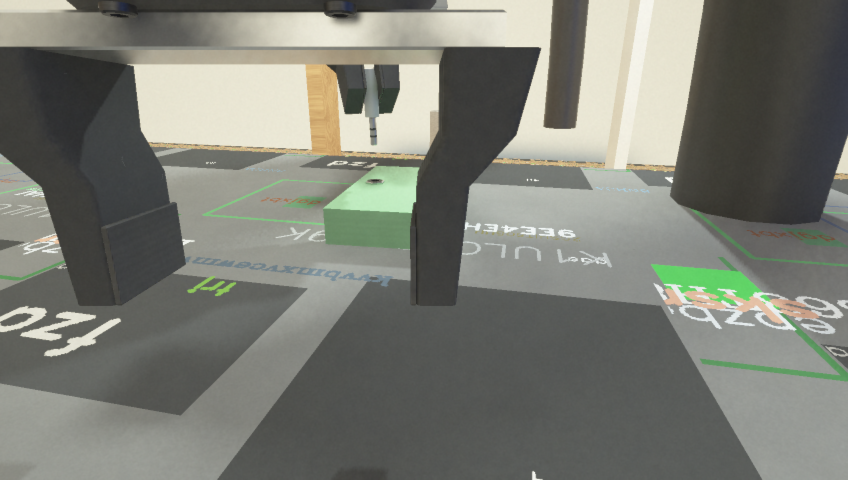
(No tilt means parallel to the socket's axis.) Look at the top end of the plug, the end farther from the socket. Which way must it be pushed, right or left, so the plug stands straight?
Right
